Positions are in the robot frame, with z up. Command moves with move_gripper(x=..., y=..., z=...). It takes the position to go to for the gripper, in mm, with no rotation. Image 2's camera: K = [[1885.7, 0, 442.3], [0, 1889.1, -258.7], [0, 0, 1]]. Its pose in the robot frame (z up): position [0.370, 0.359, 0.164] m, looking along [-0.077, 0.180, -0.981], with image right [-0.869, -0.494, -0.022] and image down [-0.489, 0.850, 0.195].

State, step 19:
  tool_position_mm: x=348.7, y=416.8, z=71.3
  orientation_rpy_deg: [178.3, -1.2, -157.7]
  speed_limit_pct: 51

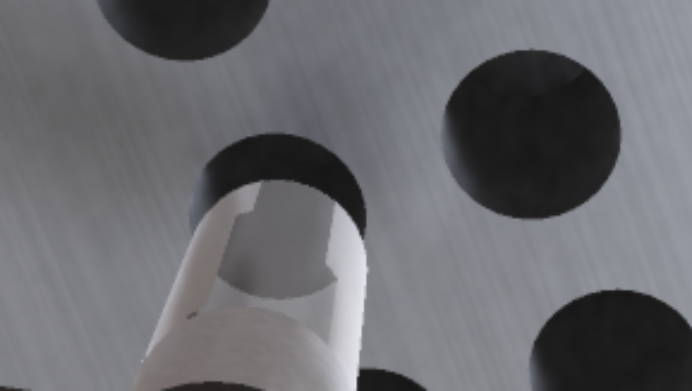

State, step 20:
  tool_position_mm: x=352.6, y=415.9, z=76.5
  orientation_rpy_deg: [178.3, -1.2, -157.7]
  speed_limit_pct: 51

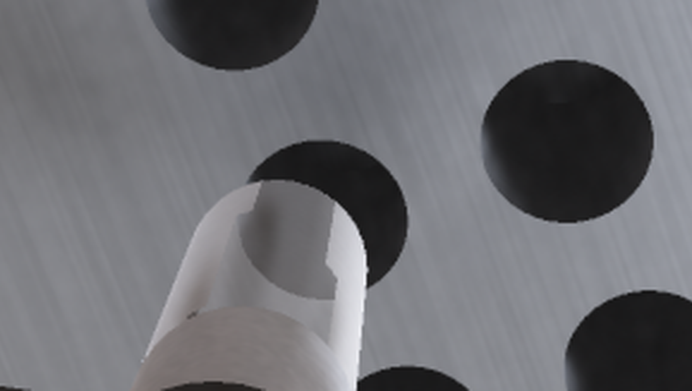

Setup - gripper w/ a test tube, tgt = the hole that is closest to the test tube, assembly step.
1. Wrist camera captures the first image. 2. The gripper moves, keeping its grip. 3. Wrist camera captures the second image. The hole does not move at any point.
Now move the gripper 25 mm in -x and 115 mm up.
move_gripper(x=327.6, y=415.9, z=191.5)
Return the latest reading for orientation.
[178.3, -1.2, -157.7]
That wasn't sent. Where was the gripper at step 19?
x=348.7, y=416.8, z=71.3
